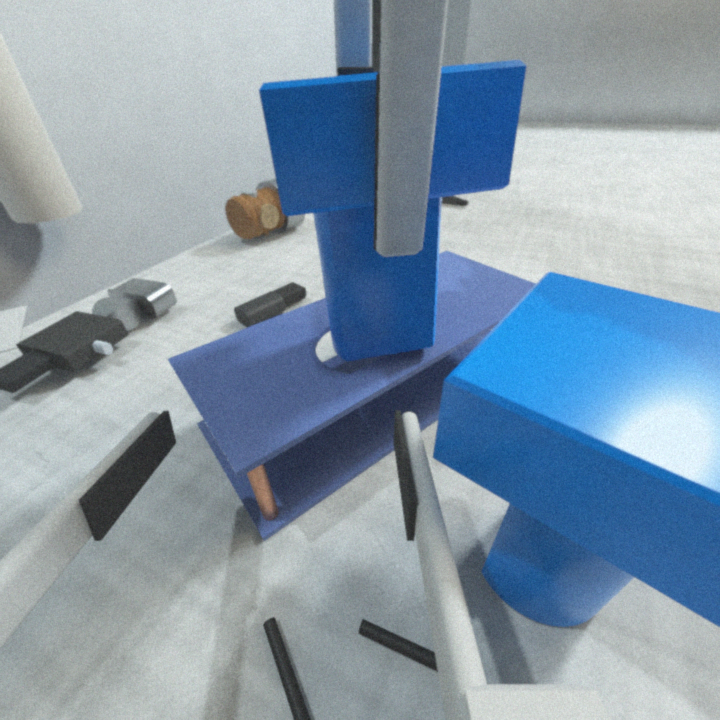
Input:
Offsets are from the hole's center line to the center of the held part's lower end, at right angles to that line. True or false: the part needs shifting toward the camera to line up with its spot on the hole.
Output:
False

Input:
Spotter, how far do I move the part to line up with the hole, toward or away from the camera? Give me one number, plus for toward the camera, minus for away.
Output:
-1.6 mm

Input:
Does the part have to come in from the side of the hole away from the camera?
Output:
No

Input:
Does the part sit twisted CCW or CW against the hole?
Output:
It sits twisted 28° CW.

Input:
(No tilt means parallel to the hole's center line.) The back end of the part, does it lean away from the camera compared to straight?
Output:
Yes

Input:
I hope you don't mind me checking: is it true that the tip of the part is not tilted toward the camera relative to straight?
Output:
No

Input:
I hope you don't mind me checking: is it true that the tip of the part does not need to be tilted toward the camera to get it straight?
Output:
Yes

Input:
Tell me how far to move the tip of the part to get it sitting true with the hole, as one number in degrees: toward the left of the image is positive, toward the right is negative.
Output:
3°

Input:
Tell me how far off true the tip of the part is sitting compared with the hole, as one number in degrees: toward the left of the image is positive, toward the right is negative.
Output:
-3°

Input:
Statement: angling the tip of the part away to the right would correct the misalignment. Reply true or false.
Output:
false

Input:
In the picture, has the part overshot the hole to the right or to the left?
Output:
It has overshot to the right.
